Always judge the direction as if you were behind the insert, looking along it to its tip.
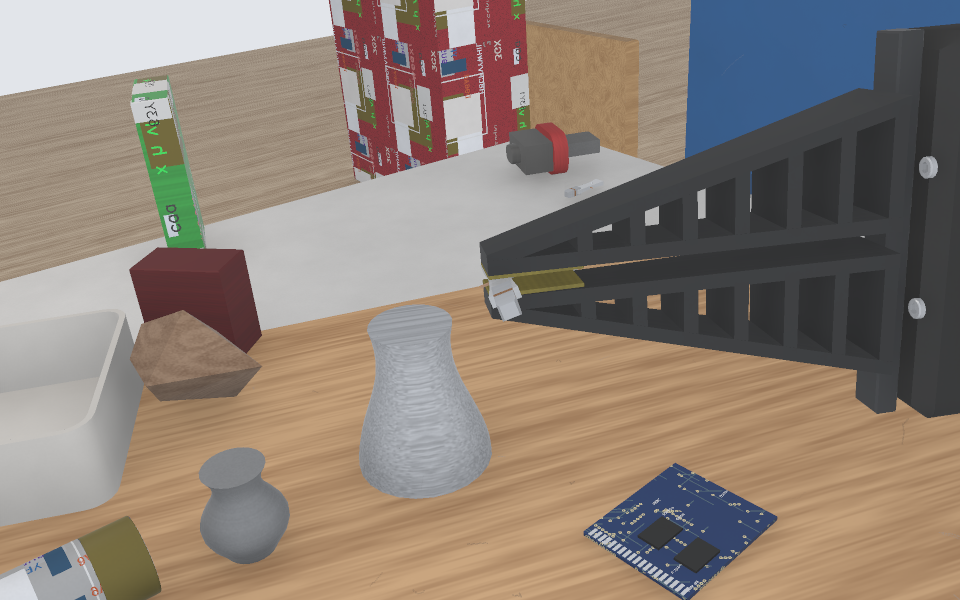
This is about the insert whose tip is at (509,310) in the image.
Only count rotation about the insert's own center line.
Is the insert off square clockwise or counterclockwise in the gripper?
clockwise
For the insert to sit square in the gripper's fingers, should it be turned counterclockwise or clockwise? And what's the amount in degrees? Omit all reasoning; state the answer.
counterclockwise, 17°
